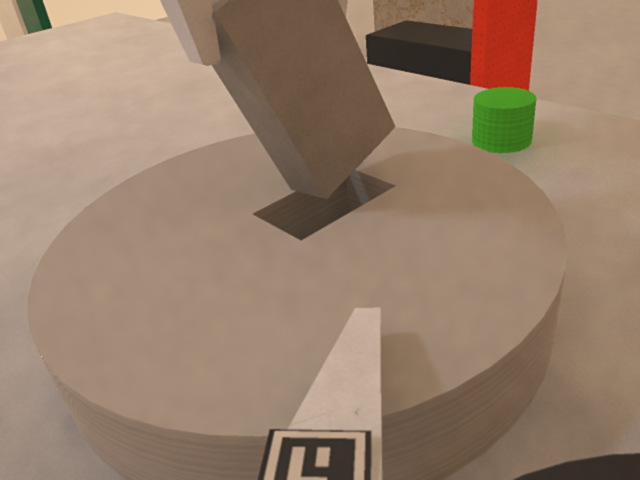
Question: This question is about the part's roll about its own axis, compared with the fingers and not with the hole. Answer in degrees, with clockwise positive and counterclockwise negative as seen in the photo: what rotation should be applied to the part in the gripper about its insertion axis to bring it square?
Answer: -2°
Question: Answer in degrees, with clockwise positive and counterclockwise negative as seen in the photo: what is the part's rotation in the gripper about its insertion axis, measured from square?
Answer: +2°
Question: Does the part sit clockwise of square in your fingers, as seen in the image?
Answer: Yes
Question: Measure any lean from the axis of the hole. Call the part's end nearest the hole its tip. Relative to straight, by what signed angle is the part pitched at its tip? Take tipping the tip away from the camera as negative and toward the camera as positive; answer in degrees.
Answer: -6°
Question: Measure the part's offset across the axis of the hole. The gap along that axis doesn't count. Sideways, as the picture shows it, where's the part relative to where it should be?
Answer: Too far right
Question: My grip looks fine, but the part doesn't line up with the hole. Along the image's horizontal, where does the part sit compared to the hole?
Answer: To the right of it.
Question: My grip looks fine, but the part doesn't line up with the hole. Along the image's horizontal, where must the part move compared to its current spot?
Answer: To the left of it.
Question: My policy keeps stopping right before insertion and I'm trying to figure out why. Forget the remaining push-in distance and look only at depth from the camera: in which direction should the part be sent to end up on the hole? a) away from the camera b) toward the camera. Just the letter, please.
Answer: b
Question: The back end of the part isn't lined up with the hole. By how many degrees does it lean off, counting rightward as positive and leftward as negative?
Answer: -20°
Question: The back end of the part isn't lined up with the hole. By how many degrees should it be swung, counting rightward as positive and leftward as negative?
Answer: +20°
